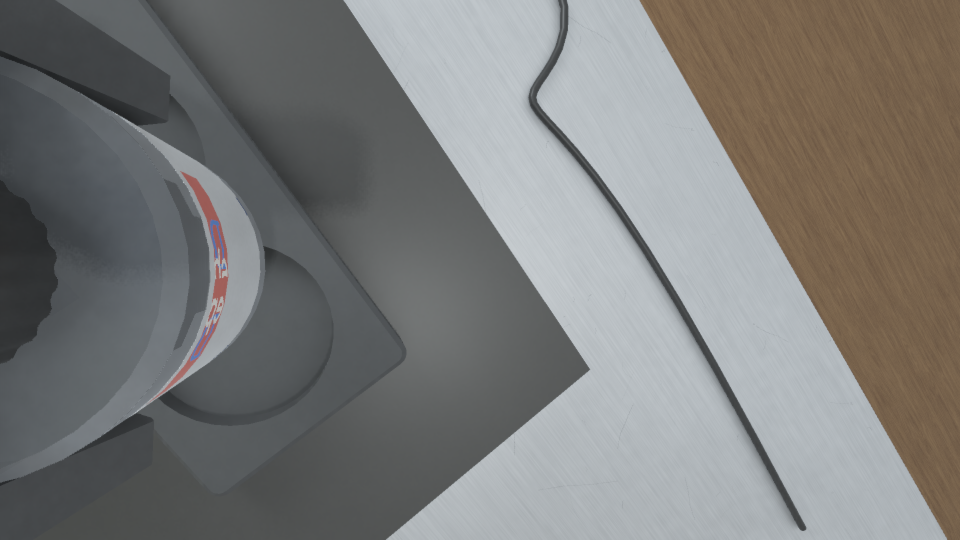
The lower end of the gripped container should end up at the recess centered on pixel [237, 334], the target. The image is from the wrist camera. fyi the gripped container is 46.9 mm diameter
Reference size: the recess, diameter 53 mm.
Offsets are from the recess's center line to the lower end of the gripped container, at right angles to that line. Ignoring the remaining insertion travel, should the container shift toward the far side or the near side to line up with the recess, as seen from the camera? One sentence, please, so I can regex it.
It should shift toward the near side.

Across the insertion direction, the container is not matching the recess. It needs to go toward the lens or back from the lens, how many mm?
Toward the lens, 1.7 mm.

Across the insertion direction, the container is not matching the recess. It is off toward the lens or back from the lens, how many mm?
Back from the lens, 1.7 mm.

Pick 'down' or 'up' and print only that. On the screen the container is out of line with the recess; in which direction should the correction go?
down

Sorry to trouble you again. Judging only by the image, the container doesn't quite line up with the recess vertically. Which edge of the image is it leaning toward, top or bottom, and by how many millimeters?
Top, 22.0 mm
